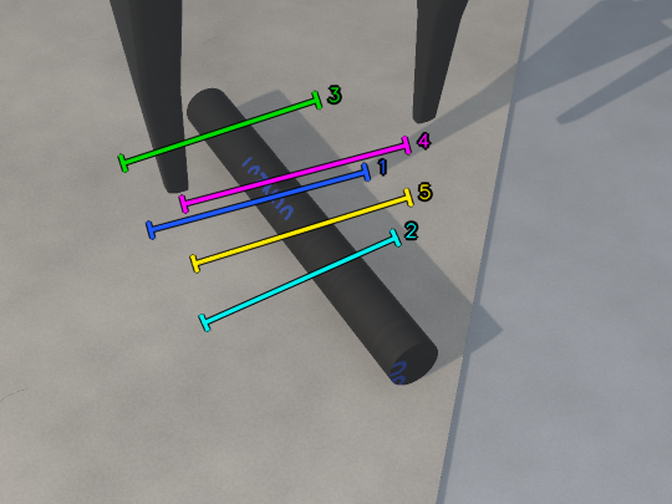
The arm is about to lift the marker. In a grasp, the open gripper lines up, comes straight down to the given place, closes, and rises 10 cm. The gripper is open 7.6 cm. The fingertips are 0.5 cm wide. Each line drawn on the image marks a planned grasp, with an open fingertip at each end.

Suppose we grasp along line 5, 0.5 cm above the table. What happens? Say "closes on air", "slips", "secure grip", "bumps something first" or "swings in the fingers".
secure grip
